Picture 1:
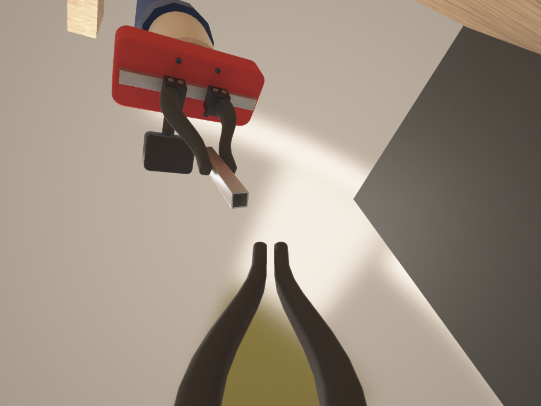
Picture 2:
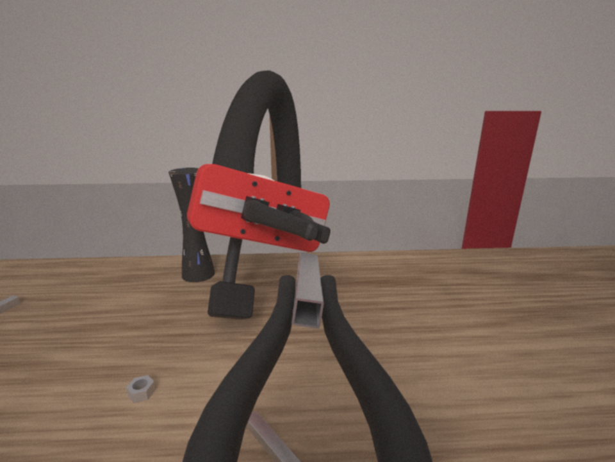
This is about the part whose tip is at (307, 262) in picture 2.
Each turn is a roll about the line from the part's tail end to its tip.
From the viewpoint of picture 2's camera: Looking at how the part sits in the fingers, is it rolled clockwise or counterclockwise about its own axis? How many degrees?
9° clockwise

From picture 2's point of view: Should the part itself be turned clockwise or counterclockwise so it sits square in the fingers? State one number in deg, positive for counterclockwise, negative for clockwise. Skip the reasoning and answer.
9

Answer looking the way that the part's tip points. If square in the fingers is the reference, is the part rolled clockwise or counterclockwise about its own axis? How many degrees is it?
9° clockwise

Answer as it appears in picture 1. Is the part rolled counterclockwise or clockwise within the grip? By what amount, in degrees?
9° counterclockwise
